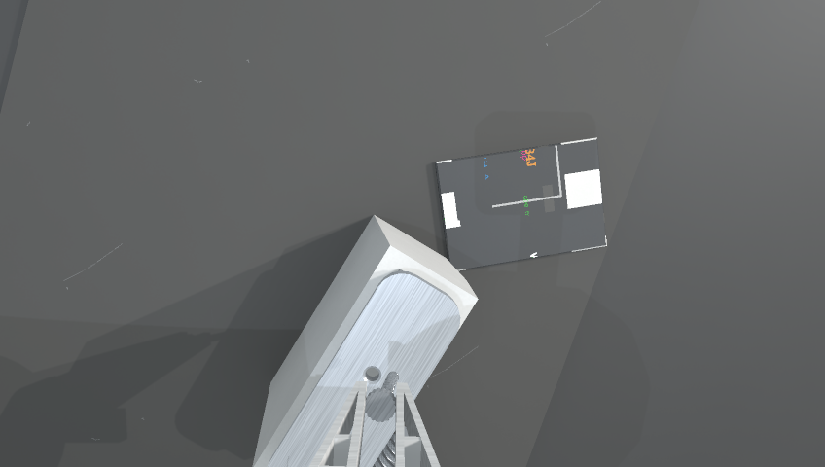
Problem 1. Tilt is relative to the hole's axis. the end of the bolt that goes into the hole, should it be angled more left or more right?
left
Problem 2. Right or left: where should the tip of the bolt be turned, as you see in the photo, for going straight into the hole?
left
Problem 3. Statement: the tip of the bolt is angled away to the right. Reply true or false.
true
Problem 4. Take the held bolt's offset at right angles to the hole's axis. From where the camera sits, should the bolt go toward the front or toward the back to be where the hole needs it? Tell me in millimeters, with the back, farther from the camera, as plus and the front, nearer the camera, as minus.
+8 mm
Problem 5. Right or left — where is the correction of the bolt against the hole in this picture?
Left
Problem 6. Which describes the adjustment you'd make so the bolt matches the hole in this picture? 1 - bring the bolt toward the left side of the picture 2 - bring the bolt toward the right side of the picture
1
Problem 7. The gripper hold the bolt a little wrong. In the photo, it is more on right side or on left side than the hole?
Right side
